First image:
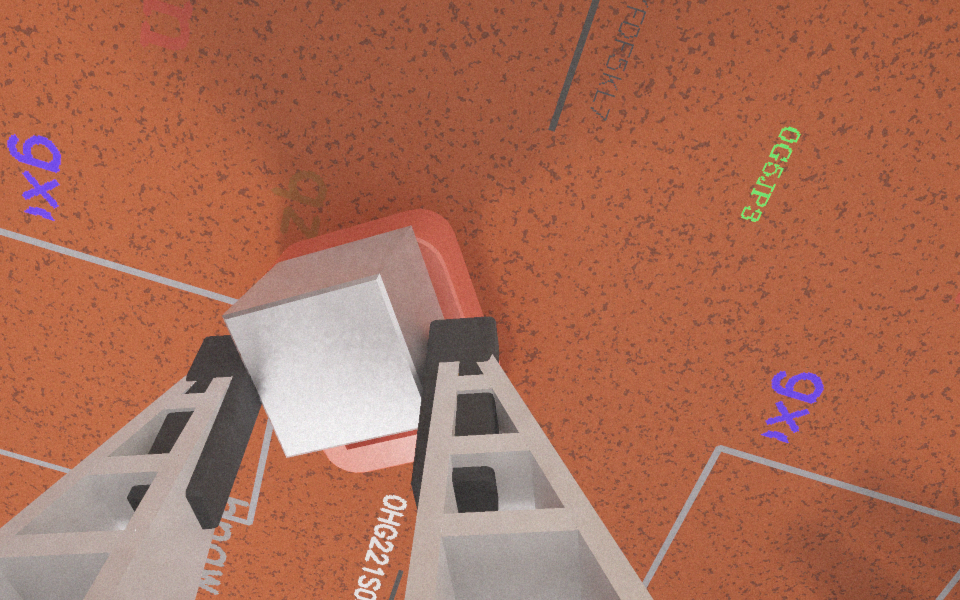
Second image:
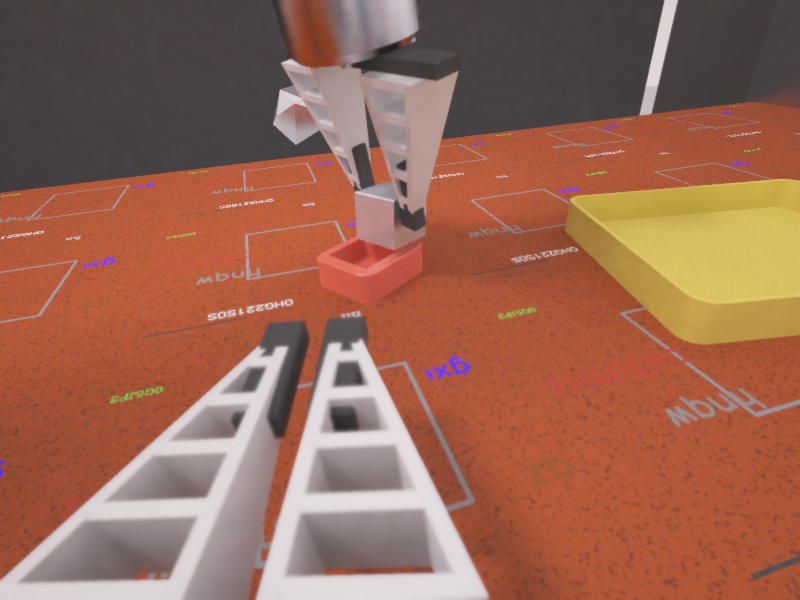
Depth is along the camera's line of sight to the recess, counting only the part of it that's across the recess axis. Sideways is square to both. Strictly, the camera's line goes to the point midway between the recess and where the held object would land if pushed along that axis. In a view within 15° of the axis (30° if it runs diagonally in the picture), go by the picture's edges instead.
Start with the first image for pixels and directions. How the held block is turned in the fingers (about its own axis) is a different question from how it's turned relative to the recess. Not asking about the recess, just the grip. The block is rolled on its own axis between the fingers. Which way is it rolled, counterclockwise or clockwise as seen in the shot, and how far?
Counterclockwise, 12°
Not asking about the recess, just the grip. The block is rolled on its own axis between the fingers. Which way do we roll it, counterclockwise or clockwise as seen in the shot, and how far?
Clockwise, 12°
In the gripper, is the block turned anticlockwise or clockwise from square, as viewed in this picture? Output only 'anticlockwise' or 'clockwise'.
anticlockwise
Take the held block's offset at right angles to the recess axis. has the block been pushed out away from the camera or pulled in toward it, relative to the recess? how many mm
pulled in toward the camera, 15.9 mm
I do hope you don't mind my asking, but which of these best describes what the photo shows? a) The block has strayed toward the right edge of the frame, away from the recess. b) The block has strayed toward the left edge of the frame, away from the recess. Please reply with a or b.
b
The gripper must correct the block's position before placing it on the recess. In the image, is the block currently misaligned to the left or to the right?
To the left
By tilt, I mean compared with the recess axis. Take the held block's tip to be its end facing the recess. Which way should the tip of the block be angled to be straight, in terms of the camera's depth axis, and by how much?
Toward the camera, 3°
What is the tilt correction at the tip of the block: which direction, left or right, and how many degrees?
Left, 3°
